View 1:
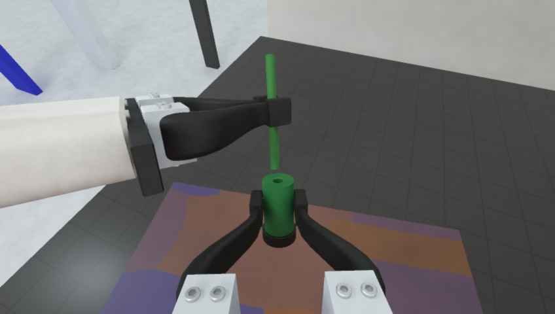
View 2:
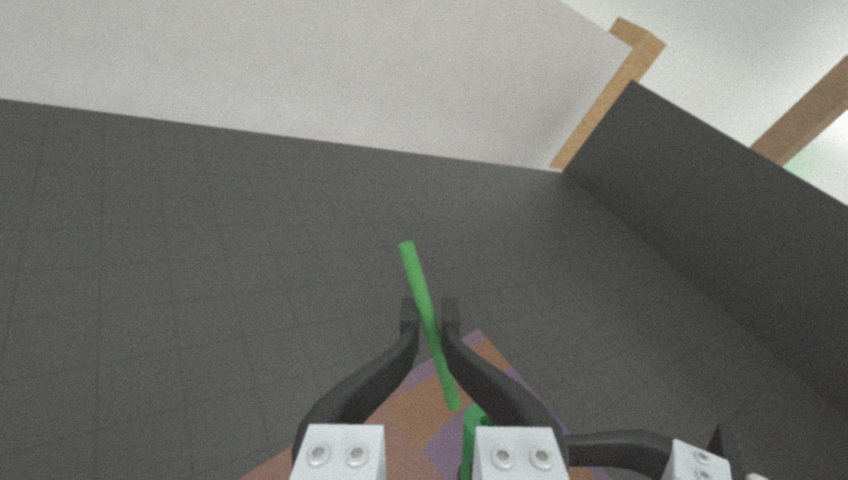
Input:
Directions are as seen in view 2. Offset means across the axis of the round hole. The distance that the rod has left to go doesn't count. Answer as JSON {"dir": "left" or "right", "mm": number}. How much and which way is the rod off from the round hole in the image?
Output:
{"dir": "left", "mm": 13.3}

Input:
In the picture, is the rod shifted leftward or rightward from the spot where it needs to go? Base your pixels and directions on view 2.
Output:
It's shifted leftward.

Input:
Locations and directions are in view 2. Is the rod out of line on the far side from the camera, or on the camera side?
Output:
On the far side from the camera, 3.7 mm.

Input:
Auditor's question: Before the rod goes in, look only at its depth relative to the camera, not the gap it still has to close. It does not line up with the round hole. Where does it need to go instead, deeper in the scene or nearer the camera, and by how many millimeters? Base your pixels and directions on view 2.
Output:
Nearer the camera, 3.7 mm

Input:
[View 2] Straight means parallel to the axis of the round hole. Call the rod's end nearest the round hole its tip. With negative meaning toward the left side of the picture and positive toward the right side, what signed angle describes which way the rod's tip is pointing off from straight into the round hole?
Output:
+17°

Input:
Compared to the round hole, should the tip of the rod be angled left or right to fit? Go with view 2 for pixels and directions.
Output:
Left.

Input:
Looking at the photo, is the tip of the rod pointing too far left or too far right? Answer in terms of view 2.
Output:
It's pointing too far right.

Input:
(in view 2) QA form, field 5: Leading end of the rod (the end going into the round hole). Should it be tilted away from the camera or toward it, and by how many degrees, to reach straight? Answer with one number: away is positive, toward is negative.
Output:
6°
